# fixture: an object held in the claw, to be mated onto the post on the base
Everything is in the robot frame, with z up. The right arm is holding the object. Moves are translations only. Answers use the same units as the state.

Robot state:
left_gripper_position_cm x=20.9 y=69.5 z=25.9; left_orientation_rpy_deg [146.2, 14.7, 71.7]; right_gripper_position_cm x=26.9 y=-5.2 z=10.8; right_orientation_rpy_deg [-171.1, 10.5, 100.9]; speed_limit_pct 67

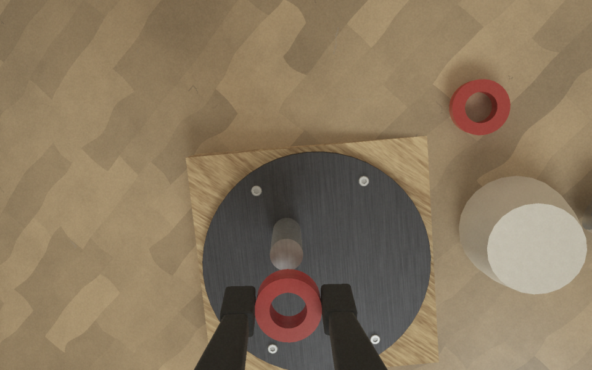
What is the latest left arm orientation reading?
[146.2, 14.7, 71.7]
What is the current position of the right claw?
x=26.9 y=-5.2 z=10.8
